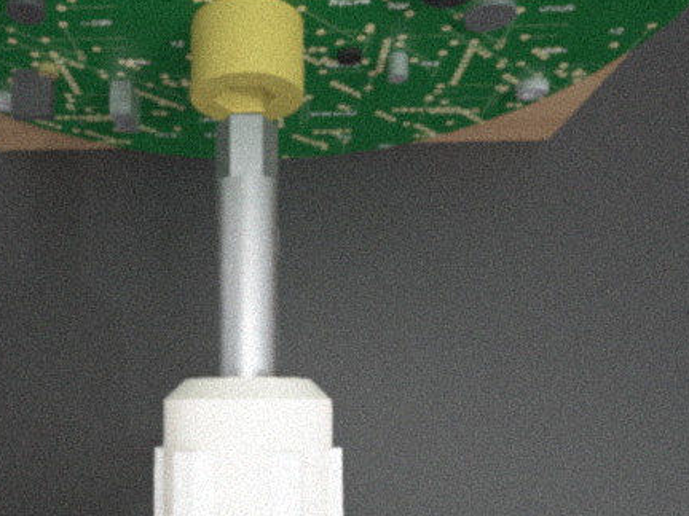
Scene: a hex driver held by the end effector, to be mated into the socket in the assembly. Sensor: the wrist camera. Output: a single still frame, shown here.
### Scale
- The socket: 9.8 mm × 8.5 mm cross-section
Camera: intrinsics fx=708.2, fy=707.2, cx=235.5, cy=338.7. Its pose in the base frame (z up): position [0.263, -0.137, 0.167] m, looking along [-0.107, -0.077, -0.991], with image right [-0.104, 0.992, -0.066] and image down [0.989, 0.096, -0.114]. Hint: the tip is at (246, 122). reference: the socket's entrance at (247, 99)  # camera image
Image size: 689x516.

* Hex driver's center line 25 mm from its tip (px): (247, 280)
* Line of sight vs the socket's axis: 65°
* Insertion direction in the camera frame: [0.01, -0.99, 0.11]
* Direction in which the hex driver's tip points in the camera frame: [0.00, -1.00, 0.10]
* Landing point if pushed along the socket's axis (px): (246, 88)
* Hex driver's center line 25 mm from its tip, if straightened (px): (245, 280)

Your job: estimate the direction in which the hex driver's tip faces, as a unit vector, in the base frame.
[-0.99, -0.11, 0.02]

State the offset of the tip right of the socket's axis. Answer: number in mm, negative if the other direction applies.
-0.1

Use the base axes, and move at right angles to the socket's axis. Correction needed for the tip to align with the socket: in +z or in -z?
-z

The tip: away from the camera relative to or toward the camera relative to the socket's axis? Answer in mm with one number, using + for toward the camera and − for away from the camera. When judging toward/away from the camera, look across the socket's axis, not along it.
3.8

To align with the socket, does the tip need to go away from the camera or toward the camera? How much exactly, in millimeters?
Away, 3.8 mm
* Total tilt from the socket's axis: 1°
